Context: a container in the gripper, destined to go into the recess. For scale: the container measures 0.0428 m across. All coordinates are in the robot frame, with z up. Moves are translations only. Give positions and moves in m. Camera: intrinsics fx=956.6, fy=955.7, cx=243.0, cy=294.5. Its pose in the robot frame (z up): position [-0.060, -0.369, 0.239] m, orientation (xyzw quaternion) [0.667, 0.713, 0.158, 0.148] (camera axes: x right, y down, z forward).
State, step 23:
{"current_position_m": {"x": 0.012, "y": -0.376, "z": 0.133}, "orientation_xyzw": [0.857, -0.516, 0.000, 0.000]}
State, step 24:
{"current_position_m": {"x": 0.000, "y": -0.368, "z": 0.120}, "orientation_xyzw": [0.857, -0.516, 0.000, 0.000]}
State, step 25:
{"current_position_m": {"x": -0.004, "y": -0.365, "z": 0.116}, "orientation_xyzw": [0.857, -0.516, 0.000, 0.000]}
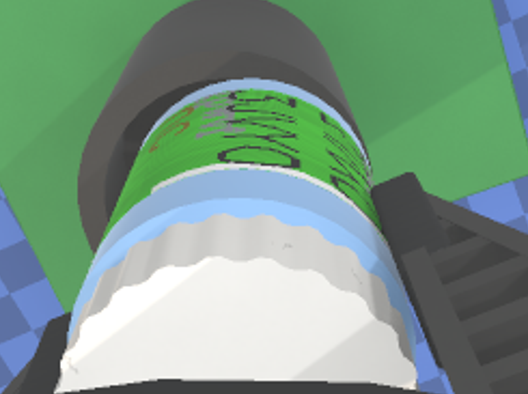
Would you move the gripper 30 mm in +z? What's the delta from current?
{"x": 0.000, "y": 0.000, "z": 0.030}
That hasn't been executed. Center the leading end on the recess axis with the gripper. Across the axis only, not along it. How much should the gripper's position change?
{"x": 0.002, "y": -0.005, "z": 0.000}
